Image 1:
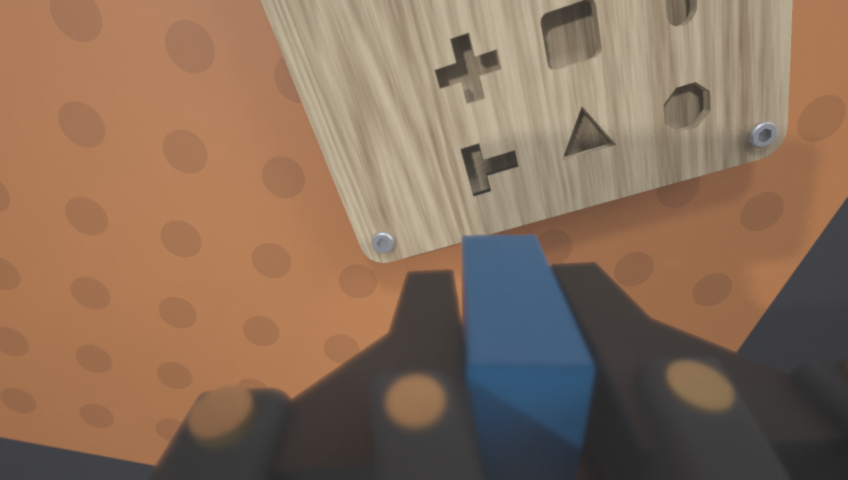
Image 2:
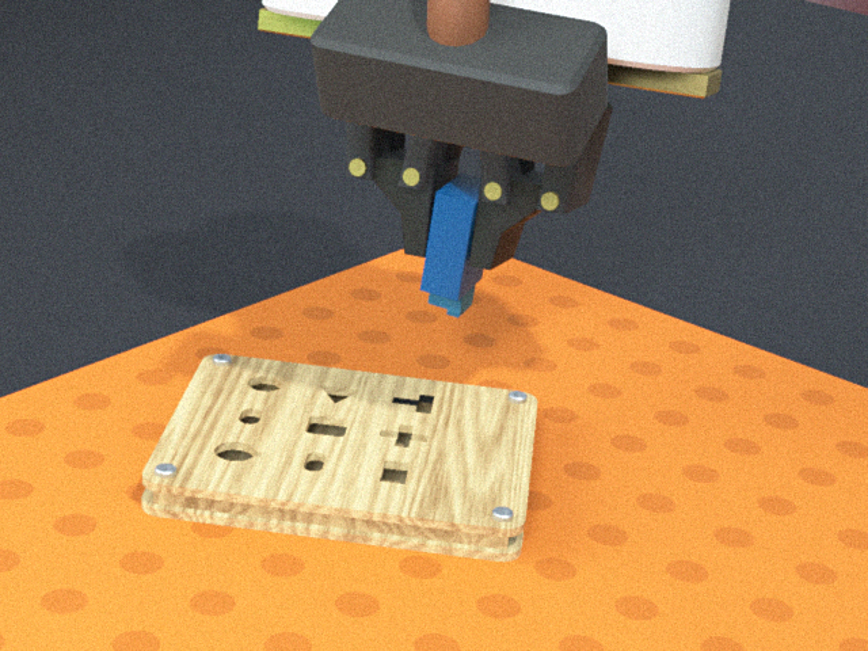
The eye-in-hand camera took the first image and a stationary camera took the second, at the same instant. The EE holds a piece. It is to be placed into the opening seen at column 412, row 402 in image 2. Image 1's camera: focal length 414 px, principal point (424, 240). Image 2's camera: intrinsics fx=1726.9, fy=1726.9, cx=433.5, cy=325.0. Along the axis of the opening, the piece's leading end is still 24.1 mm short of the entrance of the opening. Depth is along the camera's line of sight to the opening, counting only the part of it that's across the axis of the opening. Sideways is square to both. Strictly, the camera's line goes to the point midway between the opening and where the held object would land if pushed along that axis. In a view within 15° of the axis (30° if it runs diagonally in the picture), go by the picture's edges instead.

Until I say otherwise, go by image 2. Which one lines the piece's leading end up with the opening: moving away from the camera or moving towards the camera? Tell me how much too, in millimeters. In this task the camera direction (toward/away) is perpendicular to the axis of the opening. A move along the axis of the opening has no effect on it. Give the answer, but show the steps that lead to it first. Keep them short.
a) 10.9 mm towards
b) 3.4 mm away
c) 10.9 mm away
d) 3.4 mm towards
Image 2: tip at (447, 306), opening at (412, 402)
Image 1: tip at (492, 271), opening at (491, 165)
Let g be the gap along the axis, d the offset away from image 2's camera, and s the offset to the right in image 2
s ≈ 6.8 mm
In image 2 it looks 26.4 mm out along the axis: 0.9 g + 0.44 d = 26.4
In image 1 it looks 15.3 mm out along the axis: 0.28 g + 0.93 d - 0.23 s = 15.3
Solving: g = 24.0 mm, d = 10.9 mm
So: a

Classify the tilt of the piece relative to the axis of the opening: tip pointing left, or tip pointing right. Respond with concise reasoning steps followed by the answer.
Tip at (447, 306)
30 mm back along its center line: (465, 202)
If it were straight, that would be at (458, 201)
The difference has a component of 7.5 px right
At about 3.83 px/mm, that's 7.5 / 3.83 = 2.0 mm
Its rear end leans asin(2.0 / 30) = 4° that way, so its tip points left
So: left

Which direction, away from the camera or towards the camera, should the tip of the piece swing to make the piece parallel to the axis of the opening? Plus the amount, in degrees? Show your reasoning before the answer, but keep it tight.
Tip at (447, 306)
30 mm back along its center line: (465, 202)
If it were straight, that would be at (458, 201)
The difference has a component of 0.1 px towards the camera
At about 1.29 px/mm, that's 0.1 / 1.29 = 0.1 mm
Its rear end leans asin(0.1 / 30) = 0° that way
So: 0 degrees

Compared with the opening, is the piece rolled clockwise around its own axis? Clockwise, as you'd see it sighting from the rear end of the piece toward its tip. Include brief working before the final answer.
Across its tip, its midline runs from (430, 301) to (464, 311)
Matched to the opening, that would run from (429, 303) to (465, 310)
So it's rolled about 15° clockwise
So: yes

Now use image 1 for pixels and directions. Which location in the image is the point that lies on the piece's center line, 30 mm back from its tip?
(517, 410)

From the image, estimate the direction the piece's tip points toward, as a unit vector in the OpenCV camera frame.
[0.06, -0.42, 0.91]

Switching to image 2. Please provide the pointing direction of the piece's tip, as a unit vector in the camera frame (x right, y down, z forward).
[-0.16, 0.90, 0.41]

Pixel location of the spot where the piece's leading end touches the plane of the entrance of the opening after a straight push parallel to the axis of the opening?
(439, 387)

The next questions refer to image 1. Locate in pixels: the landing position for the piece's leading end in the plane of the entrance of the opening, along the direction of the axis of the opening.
(476, 221)

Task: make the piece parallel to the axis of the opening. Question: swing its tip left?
yes
